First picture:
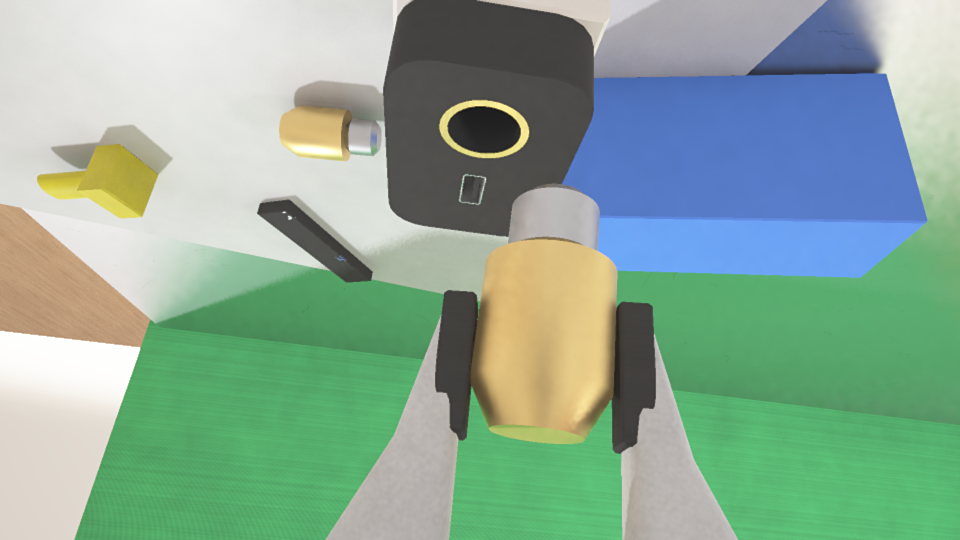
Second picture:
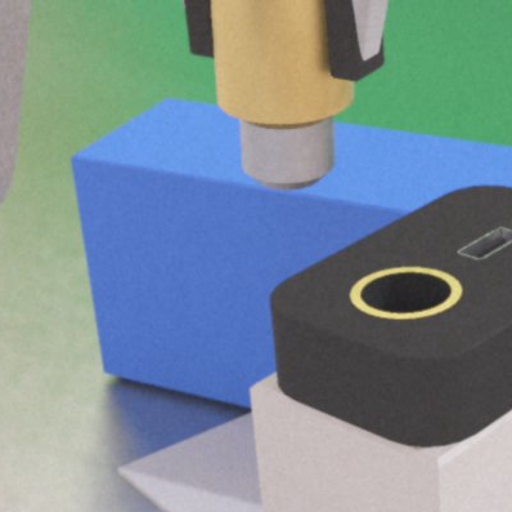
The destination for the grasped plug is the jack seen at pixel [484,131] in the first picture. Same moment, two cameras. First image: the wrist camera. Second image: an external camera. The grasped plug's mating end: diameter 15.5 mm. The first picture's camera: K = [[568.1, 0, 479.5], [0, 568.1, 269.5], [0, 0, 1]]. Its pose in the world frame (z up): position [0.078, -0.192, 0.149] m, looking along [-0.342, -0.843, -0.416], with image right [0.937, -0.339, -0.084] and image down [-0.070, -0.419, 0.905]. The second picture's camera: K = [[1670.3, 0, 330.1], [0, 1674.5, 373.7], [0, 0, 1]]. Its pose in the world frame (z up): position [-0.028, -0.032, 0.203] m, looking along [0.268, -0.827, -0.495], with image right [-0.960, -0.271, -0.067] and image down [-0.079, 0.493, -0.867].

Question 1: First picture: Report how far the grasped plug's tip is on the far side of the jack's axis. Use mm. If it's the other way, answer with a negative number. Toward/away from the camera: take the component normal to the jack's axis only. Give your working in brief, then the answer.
The first picture: tip at [556, 200], jack at [484, 131]
The second picture: tip at [289, 176], jack at [405, 292]
Let g be the gap along the axis, d the offset away from the first picture's camera, and s the offset to the right in the first picture
s ≈ 15.1 mm
In the first picture it looks 10.8 mm out along the axis: 0.78 g + 0.62 d - 0.05 s = 10.8
In the second picture it looks -18.5 mm across the axis (right is positive): 0.55 d - 0.83 s = -18.5
Solving: g = 23.4 mm, d = -10.8 mm
=> -10.8
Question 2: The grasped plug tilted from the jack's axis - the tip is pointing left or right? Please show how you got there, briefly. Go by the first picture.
Tip at [556, 200]
30 mm back along its center line: [542, 361]
If it were straight, that would be at [551, 362]
The difference has a component of 8.7 px left
At about 6.35 px/mm, that's 8.7 / 6.35 = 1.4 mm
Its rear end leans asin(1.4 / 30) = 3° that way, so its tip points right
=> right
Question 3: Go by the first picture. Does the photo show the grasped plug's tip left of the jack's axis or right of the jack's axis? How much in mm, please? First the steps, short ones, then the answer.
Tip at [556, 200], jack at [484, 131]
Gap along the axis ≈ 23.1 mm
Pushed straight in, it lands at [559, 100]
Its miss has a component of 73.2 px right
Scale that way ≈ 4.85 px/mm
Offset = 73.2 / 4.85 = 15.1 mm
=> right, 15.1 mm
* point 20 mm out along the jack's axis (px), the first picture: [476, 211]
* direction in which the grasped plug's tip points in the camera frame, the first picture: [0.13, -0.90, 0.41]
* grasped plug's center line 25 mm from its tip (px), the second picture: [282, 32]
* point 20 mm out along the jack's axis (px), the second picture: [400, 186]
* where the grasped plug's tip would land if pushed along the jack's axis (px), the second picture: [299, 299]
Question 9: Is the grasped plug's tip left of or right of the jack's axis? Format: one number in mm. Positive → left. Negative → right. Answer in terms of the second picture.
18.5
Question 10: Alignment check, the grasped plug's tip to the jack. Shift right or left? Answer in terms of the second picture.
right
